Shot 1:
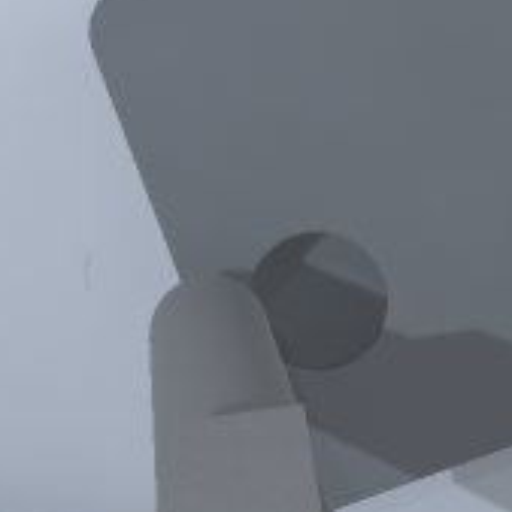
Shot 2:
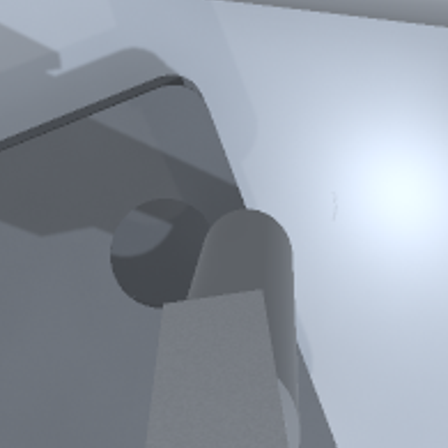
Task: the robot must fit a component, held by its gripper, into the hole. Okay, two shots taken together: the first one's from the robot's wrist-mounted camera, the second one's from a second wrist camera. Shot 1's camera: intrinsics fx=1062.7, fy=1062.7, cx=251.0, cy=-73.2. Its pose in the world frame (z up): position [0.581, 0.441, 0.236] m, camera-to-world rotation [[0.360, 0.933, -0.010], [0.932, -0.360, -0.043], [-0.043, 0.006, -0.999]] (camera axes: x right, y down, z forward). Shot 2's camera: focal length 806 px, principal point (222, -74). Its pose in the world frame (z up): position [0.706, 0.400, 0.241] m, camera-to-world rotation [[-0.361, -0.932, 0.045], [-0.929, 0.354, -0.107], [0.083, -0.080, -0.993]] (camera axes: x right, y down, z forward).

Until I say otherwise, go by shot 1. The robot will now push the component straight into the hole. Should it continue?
Not yet. Swing the component's tail end 8.9° to the left, pivoting on its tip. Move the component 19.0 mm to the right and 3.9 mm nearer to the camera. Then guide it straight in.

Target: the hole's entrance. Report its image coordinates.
(317, 301)

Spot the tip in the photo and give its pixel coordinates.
(208, 330)

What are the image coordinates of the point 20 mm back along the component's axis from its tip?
(217, 378)

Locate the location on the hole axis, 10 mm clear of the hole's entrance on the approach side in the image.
(318, 321)

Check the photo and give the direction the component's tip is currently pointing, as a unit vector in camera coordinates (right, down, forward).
[-0.11, 0.00, 0.99]

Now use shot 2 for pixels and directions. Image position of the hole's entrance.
(163, 253)

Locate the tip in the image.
(247, 252)

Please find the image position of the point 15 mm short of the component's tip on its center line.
(244, 276)

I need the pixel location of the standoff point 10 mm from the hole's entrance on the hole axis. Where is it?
(164, 267)

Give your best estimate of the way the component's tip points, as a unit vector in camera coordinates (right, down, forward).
[0.07, 0.07, 0.99]

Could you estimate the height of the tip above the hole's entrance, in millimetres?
8.7

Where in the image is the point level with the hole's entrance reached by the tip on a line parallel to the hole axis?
(243, 241)

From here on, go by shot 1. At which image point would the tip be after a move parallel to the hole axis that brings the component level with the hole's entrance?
(212, 311)

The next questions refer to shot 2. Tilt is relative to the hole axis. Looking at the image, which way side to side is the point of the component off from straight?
Right

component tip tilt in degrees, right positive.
8.9
